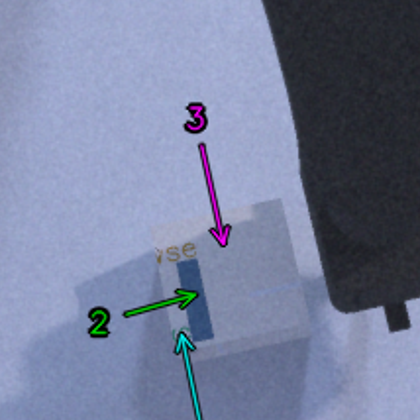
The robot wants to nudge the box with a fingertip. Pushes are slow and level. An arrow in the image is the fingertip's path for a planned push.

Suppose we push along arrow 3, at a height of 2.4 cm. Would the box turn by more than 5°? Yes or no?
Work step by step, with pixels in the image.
The push goes from (201, 145) to (223, 244).
In the image, it goes mostly down.
The center of mass is at (232, 282).
The push's line passes through the center of mass.
Pushing down, through the center of mass, slides it with almost no turn.
Answer: No
